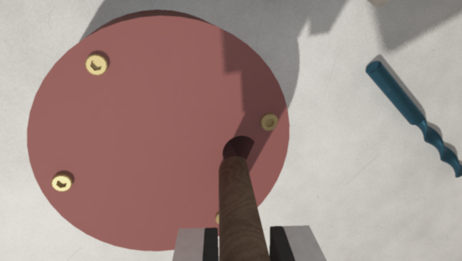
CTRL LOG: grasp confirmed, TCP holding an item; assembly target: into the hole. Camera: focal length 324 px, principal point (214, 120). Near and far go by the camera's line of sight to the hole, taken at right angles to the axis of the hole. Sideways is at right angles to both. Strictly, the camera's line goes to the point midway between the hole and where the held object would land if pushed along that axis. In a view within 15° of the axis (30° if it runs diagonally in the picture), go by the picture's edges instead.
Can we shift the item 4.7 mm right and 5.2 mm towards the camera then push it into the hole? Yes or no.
No. Swing the item's tail end 7° right and 12° away from the camera, pivoting on its tip. Roll it 23° clockwise, as seen from its tail end. Then make that move, and guide it straight in.
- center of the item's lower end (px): (235, 172)
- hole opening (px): (239, 151)
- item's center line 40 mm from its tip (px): (245, 239)
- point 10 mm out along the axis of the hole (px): (247, 165)
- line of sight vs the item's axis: 23°
